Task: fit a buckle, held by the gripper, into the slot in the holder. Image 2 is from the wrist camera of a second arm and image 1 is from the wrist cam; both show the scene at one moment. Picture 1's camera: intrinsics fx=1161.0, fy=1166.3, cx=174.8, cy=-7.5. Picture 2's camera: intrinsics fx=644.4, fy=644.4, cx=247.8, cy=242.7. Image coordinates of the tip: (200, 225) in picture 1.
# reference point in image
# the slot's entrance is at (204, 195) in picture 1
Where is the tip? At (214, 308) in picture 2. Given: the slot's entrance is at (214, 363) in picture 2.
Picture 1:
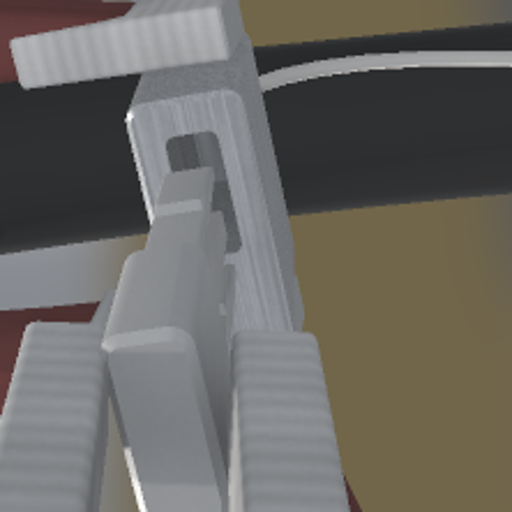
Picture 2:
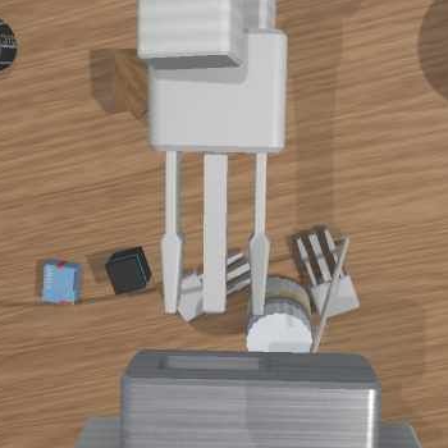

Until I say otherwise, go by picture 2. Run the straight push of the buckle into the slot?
Yes. It's lined up and straight, so push it straight in.

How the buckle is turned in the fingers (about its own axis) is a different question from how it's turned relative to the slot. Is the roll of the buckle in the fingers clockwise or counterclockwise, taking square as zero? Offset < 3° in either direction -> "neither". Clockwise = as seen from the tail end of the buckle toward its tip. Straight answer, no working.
Counterclockwise

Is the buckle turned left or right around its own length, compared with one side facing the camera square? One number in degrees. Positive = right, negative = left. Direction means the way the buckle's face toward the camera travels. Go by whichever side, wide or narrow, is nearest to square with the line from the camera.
-3
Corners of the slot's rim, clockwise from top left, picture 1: (163, 138), (216, 129), (243, 251), (192, 259)
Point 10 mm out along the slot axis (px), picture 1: (199, 225)
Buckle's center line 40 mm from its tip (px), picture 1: (172, 392)
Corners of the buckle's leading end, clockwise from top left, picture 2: (169, 303), (262, 305), (263, 314), (164, 312)
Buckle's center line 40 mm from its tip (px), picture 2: (218, 76)
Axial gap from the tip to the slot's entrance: 9.9 mm
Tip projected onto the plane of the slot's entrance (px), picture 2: (214, 363)
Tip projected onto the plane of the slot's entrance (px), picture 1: (205, 194)
